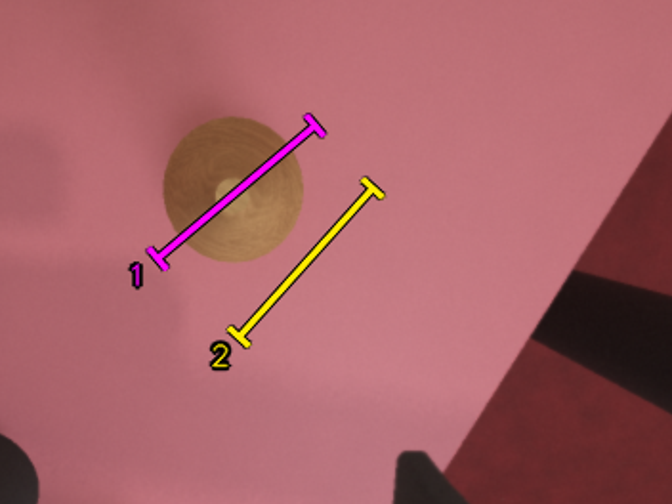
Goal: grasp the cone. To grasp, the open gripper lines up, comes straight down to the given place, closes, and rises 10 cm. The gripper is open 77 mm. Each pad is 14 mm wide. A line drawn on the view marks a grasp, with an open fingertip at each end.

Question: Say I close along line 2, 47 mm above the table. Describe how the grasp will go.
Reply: The fingers miss it, and close on air.
